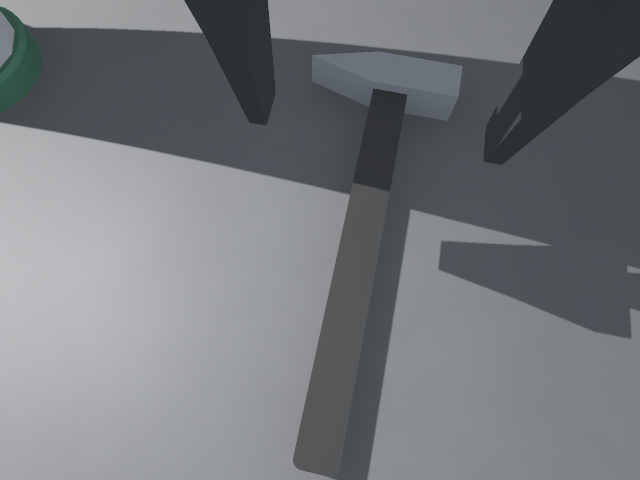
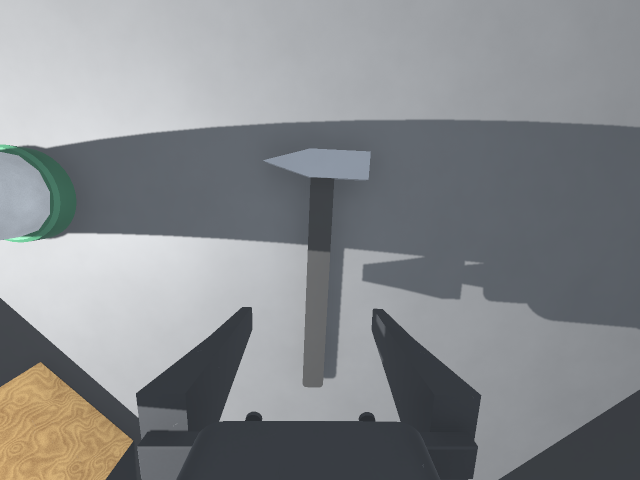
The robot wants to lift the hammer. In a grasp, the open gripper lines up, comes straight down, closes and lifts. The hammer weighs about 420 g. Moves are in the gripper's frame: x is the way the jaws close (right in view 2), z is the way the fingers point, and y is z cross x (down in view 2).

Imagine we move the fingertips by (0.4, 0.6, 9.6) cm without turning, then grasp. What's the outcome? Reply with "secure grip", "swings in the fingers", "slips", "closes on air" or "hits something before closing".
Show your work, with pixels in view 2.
Open fingertips: (278, 278) and (356, 279)
Their height above the table: 1.4 cm
Way in: clear.
The fingers overlap it by 0.5 cm from their tips.
Width at the pads: 2.2 cm
Once gripped, the pads press on it head-on.
Weight: about 420 g
Center of mass: (325, 182), 9.7 cm horizontally from the middle of where it's gripped
That's more twist than the pads can resist.
Answer: swings in the fingers

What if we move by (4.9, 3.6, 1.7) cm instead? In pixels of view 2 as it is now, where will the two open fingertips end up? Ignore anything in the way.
(324, 352) and (428, 353)

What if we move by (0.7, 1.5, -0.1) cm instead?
(262, 339) and (381, 340)

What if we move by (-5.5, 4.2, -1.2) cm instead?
(162, 385) and (286, 386)
